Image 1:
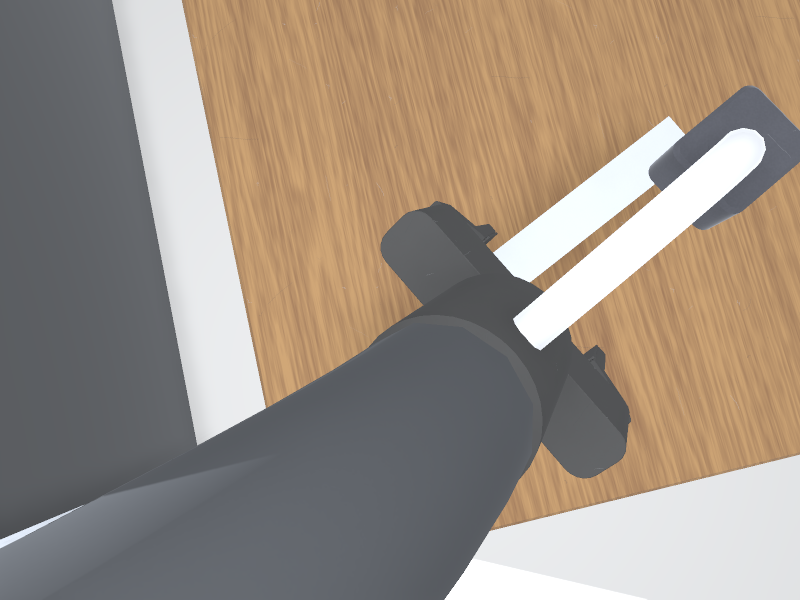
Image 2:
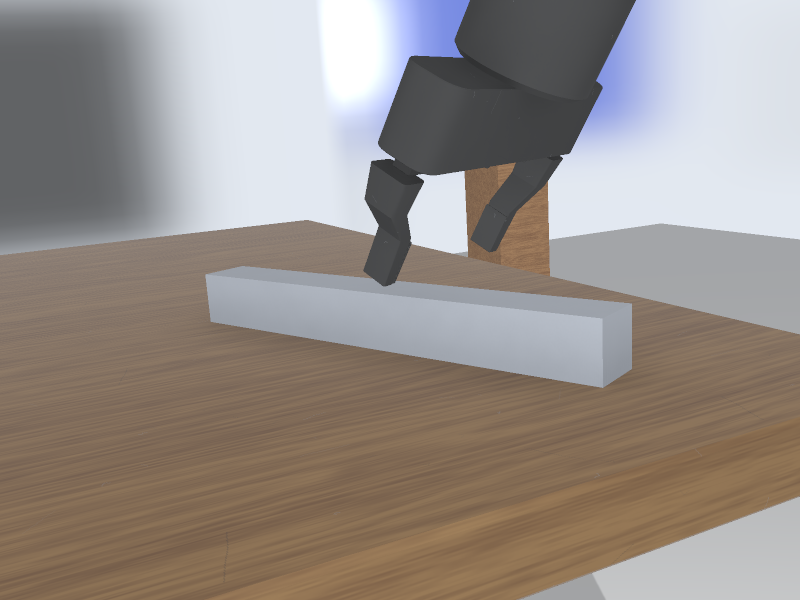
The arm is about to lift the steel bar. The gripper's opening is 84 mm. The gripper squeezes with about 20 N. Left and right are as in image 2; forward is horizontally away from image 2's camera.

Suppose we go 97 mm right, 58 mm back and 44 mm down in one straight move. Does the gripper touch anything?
Yes
